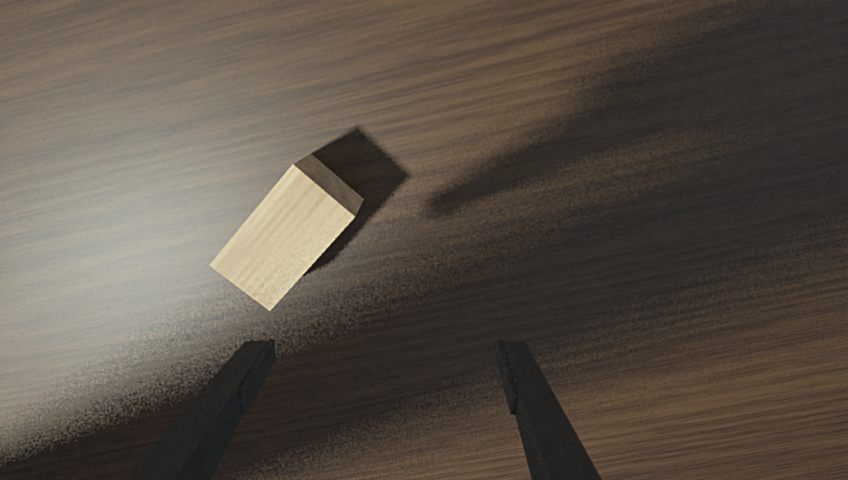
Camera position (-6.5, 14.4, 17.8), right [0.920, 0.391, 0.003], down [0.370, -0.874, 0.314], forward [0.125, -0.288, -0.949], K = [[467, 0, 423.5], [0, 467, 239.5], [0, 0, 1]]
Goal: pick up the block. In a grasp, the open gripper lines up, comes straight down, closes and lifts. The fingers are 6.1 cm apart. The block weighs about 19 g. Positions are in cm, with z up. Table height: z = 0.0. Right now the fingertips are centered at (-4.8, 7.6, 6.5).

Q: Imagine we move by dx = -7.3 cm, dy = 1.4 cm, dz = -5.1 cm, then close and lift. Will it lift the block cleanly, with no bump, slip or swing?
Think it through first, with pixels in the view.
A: Open fingertips: (131, 168) and (305, 169)
Their height above the table: 1.4 cm
Way in: a finger hits the block at (297, 167).
Answer: No

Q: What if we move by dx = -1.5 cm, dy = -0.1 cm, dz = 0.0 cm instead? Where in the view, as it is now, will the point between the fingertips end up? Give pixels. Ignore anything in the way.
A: (335, 333)

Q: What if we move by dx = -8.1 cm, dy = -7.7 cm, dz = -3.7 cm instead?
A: (119, 388)
